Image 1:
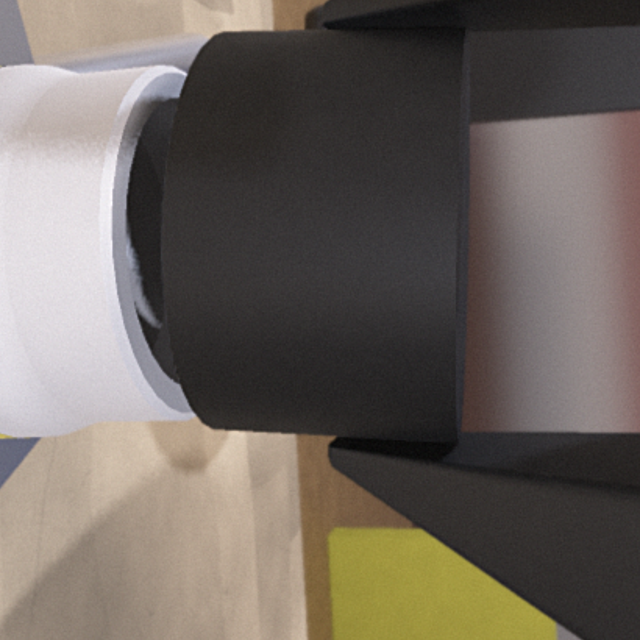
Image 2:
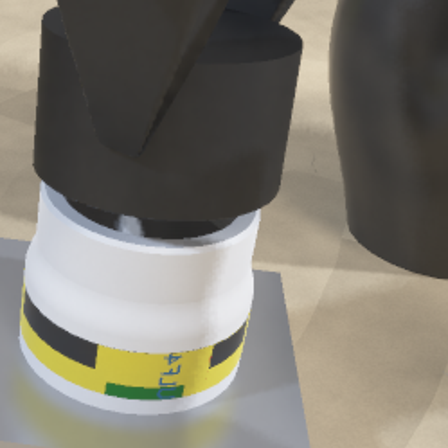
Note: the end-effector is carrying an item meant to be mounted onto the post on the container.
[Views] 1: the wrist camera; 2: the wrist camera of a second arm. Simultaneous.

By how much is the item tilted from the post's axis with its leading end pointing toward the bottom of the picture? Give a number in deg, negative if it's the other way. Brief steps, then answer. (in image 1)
Leading end at [231, 230]
30 mm back along its center line: [457, 234]
If it were straight, that would be at [456, 217]
The difference has a component of 17.9 px toward the bottom of the picture
At about 7.84 px/mm, that's 17.9 / 7.84 = 2.3 mm
Its tail end leans asin(2.3 / 30) = 4° that way, so its leading end points toward the top of the picture
Answer: -4

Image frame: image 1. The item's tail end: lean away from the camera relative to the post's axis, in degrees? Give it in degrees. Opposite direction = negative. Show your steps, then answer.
If it were straight, the item would be seen about 70° from end-on
It's seen about 73° from end-on
Its tail end leans 73 - 70 = 3° further from the camera, so its leading end points nearer to the camera
Answer: 3

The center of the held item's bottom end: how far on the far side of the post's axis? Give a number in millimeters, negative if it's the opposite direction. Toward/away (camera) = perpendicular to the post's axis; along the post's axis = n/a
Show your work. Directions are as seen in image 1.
Image 1: leading end at [231, 230], post at [192, 241]
Image 2: leading end at [155, 170], post at [150, 192]
Let g be the gap along the axis, d the offset away from image 1's camera, and s the offset downward in image 1
s ≈ -1.2 mm
In image 1 it looks 5.2 mm out along the axis: 0.92 g + 0.39 d = 5.2
In image 2 it looks 0.3 mm across the axis (right is positive): -0.94 d + 0.34 s = 0.3
Solving: g = 6.0 mm, d = -0.8 mm
Answer: -0.8

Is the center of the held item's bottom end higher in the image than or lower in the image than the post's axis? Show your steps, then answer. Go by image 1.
Leading end at [231, 230], post at [192, 241]
Gap along the axis ≈ 6.0 mm
Pushed straight on, it lands at [189, 233]
Its miss has a component of 9.0 px toward the top of the picture
Scale that way ≈ 7.37 px/mm
Offset = 9.0 / 7.37 = 1.2 mm
Answer: Higher
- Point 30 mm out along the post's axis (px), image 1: [410, 229]
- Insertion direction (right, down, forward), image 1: [-0.98, 0.06, 0.21]
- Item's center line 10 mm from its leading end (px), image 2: [160, 125]
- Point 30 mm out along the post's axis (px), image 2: [169, 61]
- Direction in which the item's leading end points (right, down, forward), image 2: [-0.07, 0.92, 0.39]
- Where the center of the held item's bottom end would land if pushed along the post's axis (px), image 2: [151, 195]

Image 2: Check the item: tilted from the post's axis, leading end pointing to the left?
No

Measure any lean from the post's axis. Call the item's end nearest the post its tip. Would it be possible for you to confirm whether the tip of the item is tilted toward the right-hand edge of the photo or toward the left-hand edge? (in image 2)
It is tilted toward the right-hand edge.
